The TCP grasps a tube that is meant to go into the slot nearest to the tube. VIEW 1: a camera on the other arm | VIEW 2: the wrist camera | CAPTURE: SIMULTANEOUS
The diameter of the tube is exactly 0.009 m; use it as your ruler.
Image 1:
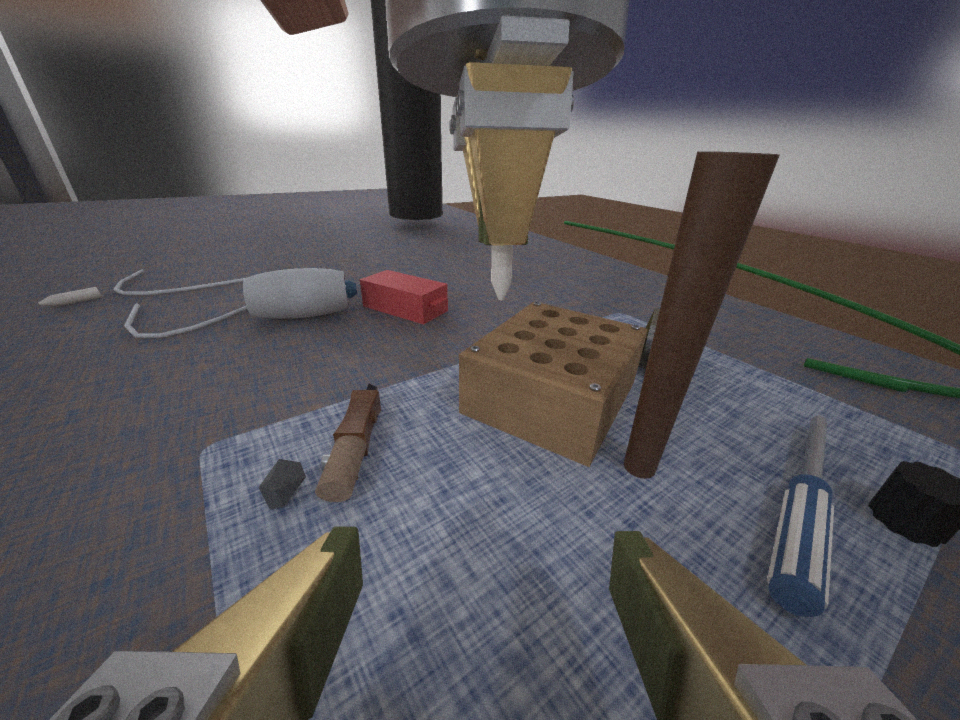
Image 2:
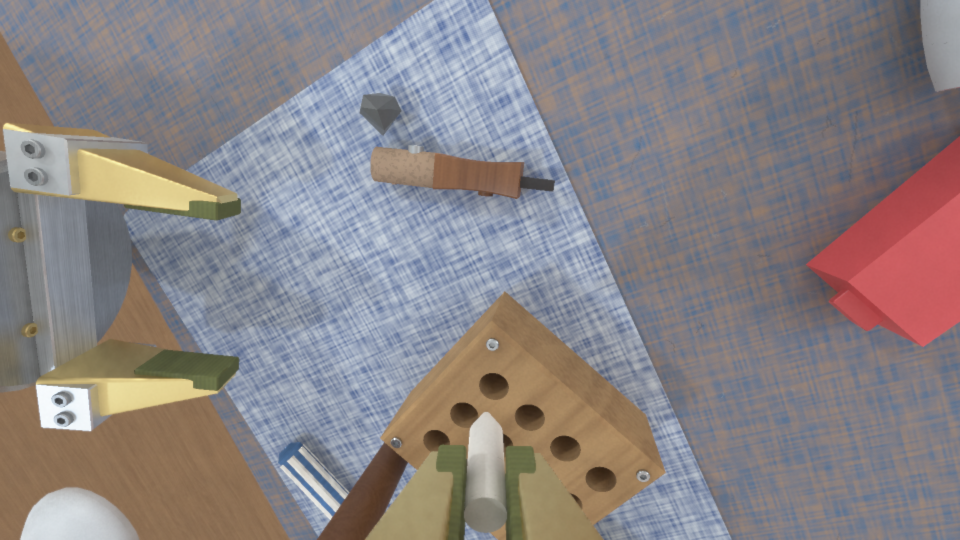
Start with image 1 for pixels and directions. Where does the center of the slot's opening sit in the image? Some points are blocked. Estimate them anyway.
[508, 348]
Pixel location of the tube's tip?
[501, 299]
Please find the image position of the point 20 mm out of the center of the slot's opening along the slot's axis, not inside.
[511, 308]
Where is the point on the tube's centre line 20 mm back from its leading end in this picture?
[501, 253]
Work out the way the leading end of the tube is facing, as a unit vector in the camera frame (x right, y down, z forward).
[0.00, 0.94, 0.35]
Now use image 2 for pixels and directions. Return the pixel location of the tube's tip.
[486, 415]
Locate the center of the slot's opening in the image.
[493, 386]
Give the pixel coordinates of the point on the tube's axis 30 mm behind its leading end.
[485, 496]
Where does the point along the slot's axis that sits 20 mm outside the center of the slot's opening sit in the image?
[483, 420]
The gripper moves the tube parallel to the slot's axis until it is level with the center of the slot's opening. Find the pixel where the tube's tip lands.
[498, 374]
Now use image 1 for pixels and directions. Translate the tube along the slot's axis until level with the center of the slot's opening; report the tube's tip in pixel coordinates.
[498, 347]
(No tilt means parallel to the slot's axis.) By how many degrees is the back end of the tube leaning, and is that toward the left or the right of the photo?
2°, toward the left.
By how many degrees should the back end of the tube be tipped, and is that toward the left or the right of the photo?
2°, toward the right.
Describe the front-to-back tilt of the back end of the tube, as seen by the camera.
Leaning away from the camera
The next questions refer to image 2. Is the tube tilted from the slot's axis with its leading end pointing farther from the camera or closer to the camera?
farther
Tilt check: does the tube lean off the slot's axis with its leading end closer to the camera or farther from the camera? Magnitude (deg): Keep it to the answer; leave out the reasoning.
farther, 2°
